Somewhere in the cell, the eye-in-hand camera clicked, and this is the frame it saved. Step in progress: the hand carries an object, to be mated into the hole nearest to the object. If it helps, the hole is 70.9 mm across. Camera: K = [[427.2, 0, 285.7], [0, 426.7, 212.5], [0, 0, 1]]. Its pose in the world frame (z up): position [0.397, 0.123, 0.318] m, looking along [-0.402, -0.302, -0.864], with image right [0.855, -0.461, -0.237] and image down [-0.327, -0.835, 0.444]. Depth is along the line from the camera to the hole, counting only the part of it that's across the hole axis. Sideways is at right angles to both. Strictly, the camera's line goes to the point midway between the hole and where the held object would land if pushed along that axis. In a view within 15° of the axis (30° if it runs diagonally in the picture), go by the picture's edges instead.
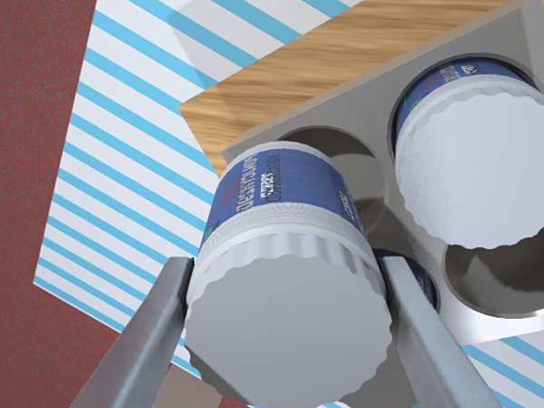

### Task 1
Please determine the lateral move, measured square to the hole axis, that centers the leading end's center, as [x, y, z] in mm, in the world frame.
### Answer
[8.4, -12.4, 0.0]
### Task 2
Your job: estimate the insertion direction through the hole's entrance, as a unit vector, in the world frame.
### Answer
[0.00, 0.00, -1.00]
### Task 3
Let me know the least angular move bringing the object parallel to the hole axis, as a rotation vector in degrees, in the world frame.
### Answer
[-8, -13, 0]
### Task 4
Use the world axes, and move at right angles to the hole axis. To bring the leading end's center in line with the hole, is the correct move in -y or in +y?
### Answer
-y
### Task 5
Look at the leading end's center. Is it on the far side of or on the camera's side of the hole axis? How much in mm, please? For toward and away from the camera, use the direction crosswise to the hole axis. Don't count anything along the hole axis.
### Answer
camera's side, 1.3 mm
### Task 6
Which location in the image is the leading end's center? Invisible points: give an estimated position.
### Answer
(282, 203)
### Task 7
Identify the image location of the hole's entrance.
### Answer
(320, 190)
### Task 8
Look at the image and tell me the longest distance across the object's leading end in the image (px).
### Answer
125 px
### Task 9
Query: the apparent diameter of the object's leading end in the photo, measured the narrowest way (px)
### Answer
111 px
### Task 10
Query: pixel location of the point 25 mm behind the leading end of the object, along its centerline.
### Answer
(283, 229)
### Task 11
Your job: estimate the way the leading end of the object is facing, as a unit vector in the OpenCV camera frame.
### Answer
[-0.03, -0.46, 0.89]
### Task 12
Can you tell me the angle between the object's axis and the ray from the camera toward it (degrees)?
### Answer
26 degrees
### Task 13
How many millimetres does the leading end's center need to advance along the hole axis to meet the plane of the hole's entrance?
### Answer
35.1 mm
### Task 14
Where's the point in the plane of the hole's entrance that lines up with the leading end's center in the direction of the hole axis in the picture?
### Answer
(297, 177)
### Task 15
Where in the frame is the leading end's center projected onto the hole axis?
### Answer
(308, 219)
